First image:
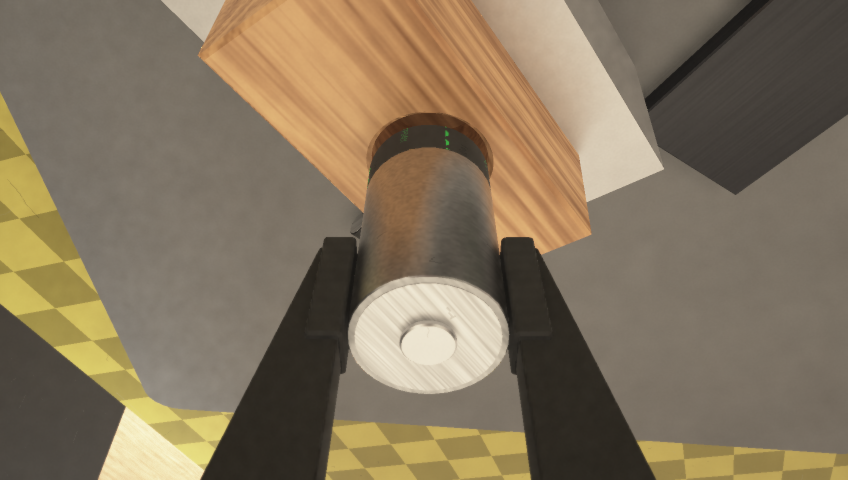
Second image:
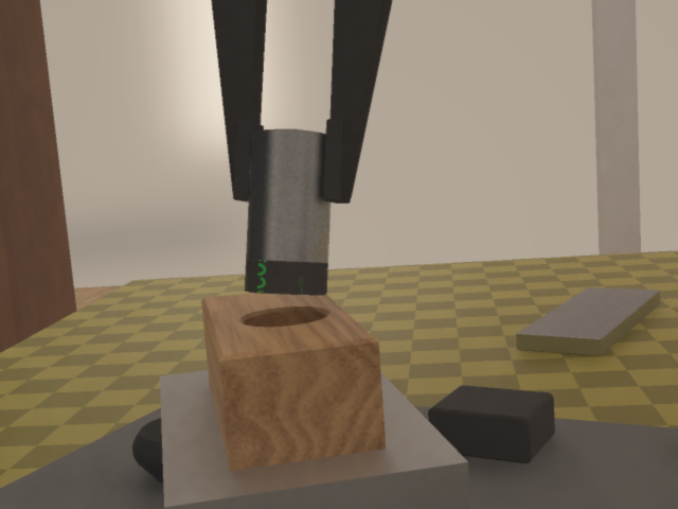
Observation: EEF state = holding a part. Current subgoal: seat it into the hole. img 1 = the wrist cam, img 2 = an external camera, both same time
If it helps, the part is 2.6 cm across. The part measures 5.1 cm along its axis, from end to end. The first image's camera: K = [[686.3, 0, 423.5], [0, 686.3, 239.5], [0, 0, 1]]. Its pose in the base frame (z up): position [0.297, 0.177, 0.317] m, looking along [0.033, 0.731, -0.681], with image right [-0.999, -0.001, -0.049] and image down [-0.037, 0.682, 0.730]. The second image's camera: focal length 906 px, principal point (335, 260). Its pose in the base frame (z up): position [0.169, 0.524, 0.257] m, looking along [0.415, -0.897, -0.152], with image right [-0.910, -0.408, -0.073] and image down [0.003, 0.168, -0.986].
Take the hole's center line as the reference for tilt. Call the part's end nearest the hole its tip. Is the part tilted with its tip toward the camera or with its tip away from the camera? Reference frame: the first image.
It's tilted 11° with its tip away from the camera.
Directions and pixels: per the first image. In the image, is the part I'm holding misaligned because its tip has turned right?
No
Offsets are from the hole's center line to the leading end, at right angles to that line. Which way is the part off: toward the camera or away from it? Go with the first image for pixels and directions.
Toward the camera, 1.8 mm.
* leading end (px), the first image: (428, 178)
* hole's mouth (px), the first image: (429, 163)
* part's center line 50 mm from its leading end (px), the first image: (428, 340)
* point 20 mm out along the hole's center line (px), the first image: (425, 227)
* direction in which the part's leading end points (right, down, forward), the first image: [0.01, -0.59, 0.81]
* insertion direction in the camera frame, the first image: [0.05, -0.73, 0.68]
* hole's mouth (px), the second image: (284, 316)
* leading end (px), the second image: (285, 293)
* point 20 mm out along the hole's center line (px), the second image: (279, 253)
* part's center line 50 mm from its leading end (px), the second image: (292, 134)
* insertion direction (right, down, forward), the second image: [0.07, 0.99, 0.15]
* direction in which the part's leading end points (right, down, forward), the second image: [-0.04, 1.00, -0.01]
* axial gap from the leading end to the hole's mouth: 6.9 mm
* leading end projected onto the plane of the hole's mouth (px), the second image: (287, 314)
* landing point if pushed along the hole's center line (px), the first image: (430, 157)
